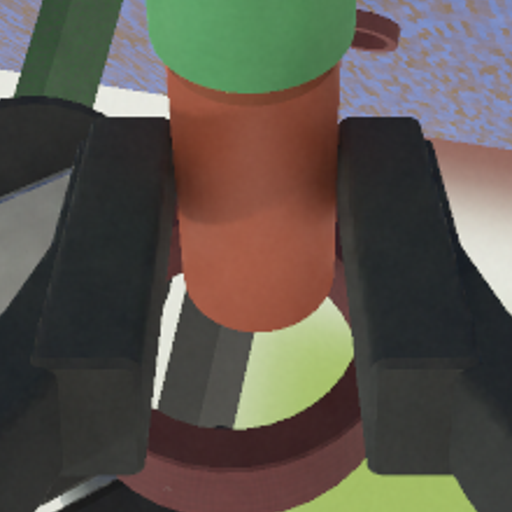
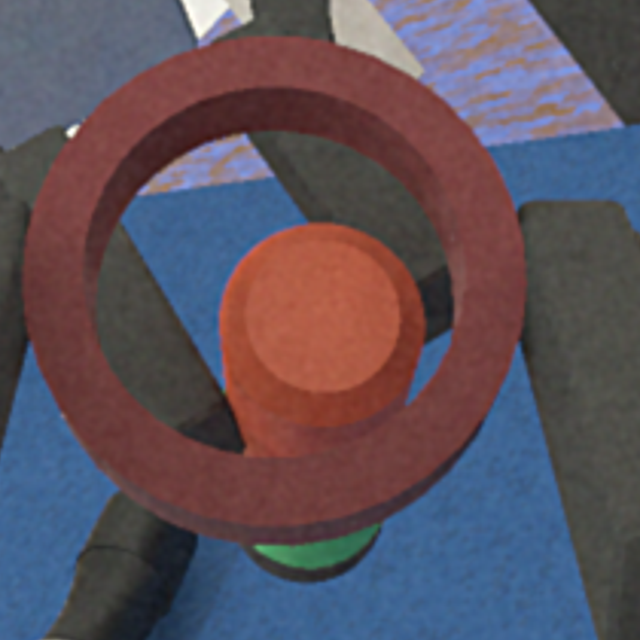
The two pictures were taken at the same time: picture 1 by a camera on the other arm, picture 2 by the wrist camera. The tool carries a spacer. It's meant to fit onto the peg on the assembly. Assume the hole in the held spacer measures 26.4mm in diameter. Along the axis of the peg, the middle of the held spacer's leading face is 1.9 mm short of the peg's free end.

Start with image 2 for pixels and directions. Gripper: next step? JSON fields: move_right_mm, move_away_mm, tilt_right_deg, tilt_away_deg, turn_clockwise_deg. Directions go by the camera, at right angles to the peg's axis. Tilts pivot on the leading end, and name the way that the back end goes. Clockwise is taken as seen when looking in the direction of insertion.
{"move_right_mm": 3.6, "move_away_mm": -0.5, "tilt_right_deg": 1, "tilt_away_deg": 0, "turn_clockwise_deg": 0}
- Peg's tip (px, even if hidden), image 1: (259, 280)
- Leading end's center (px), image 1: (232, 311)
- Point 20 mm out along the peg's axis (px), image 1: (262, 393)
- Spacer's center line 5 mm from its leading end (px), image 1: (234, 341)
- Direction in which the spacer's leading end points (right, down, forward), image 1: [-0.01, -0.81, -0.59]
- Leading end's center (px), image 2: (274, 297)
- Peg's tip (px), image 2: (322, 314)
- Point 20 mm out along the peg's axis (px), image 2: (331, 220)
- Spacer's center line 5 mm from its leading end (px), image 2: (273, 275)
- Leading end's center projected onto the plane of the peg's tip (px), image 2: (274, 304)
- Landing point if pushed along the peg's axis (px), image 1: (232, 300)
